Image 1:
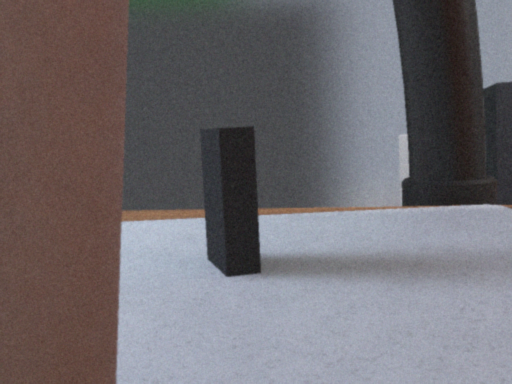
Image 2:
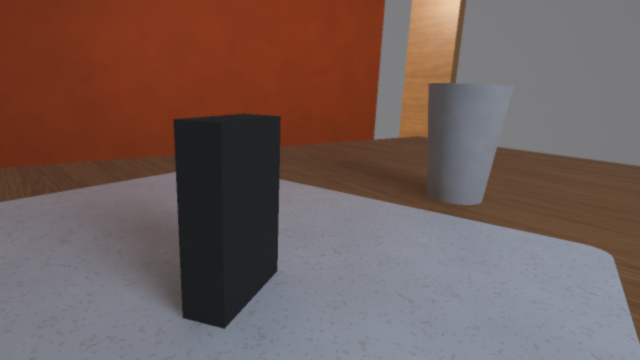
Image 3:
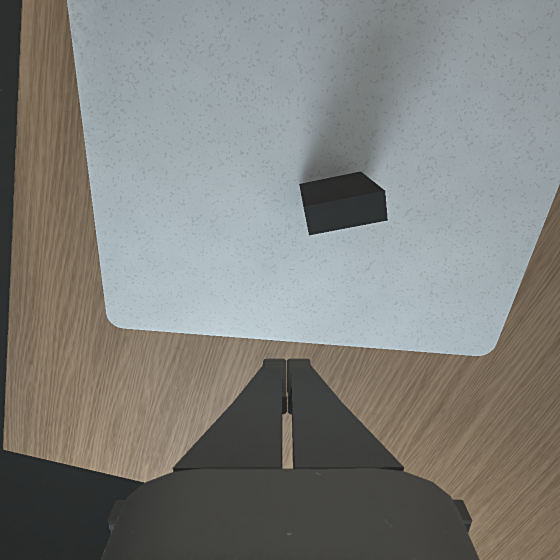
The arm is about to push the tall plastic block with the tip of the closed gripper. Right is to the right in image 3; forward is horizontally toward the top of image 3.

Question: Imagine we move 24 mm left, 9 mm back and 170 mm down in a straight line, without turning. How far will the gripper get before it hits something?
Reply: All the way
